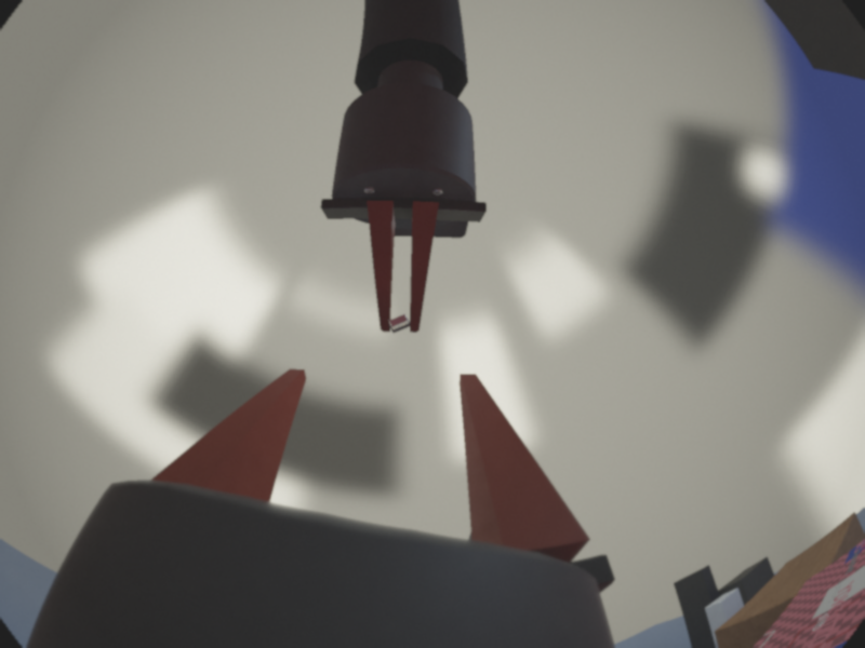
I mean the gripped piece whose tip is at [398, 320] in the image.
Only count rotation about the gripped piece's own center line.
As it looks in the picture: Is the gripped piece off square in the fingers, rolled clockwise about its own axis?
no

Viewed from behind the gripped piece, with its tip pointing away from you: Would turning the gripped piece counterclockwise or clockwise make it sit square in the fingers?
counterclockwise

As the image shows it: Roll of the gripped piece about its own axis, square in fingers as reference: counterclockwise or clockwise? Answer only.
counterclockwise

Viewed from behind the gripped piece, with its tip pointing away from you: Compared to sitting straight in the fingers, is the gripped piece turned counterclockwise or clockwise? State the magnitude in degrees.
clockwise, 24°
